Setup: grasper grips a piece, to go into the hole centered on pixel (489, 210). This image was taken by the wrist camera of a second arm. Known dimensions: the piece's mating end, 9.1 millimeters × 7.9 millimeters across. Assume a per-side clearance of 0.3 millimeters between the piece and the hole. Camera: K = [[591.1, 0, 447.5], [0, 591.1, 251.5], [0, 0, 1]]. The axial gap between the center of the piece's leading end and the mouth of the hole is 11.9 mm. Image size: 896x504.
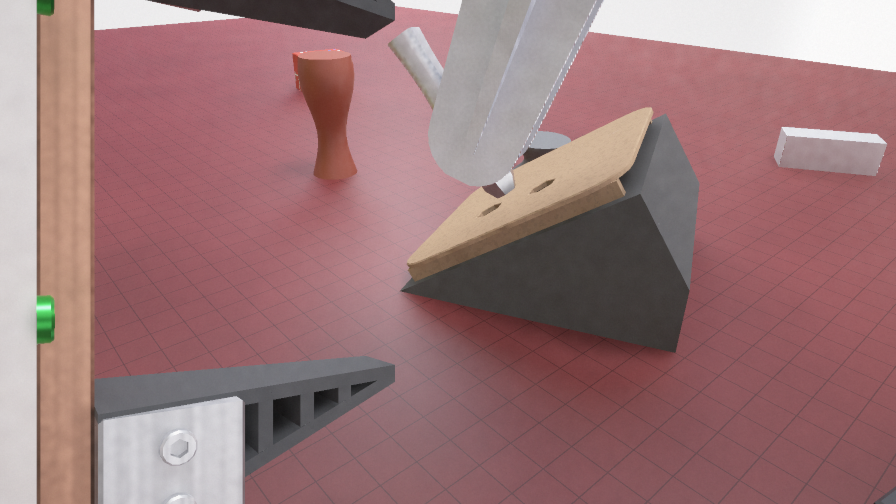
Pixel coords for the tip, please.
x=506, y=192
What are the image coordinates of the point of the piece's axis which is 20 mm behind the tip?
x=461, y=124
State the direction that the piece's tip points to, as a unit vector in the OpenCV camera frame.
[0.56, 0.80, 0.20]
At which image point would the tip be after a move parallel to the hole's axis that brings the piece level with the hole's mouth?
x=529, y=232
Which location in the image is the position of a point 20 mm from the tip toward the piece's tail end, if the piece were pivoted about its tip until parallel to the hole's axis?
x=466, y=121
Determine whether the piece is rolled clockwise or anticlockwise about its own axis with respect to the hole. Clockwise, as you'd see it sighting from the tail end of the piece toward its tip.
Anticlockwise
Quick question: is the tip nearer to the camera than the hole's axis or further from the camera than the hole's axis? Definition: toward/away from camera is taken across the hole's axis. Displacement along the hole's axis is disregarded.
Nearer
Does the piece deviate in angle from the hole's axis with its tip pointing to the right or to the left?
Right
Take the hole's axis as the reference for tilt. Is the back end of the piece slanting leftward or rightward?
It slants leftward.
